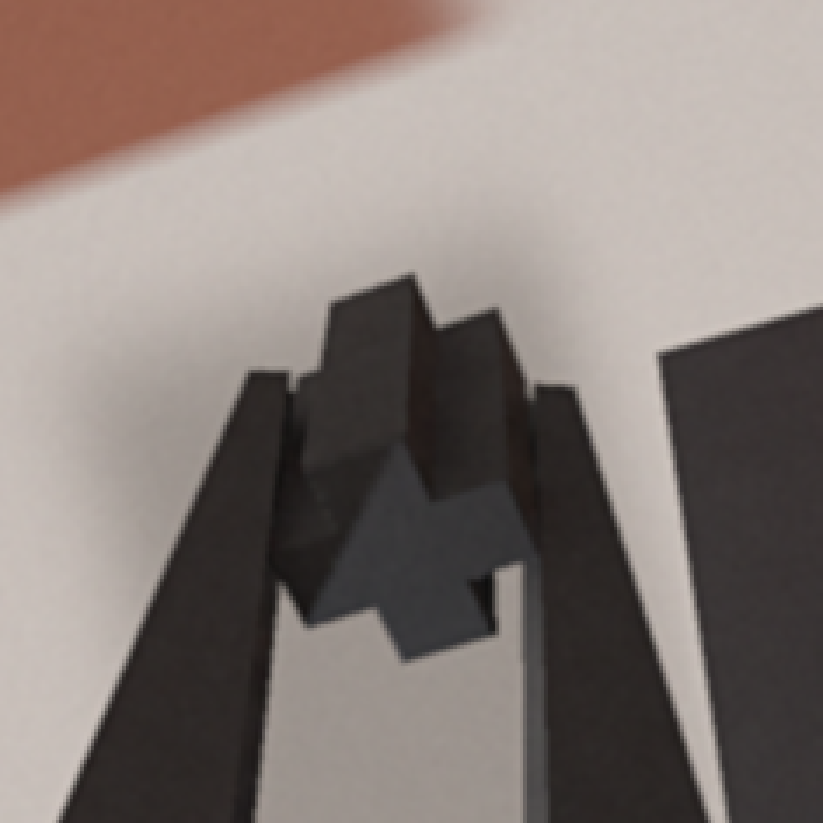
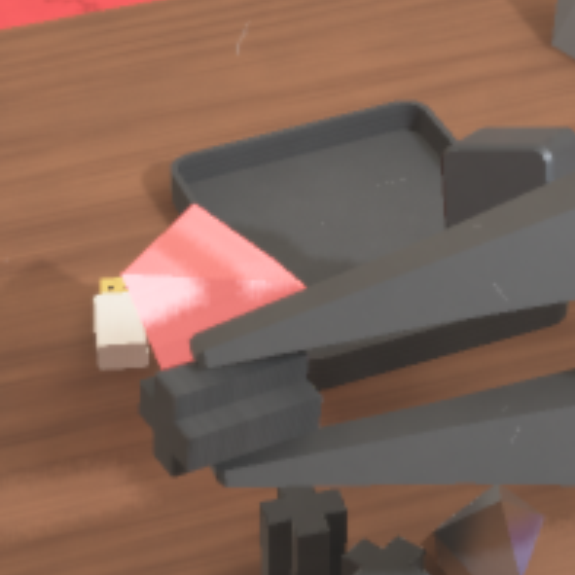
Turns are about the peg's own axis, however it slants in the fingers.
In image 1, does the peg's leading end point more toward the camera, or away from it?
away
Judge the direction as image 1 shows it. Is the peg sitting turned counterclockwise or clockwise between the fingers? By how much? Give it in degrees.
counterclockwise, 24°
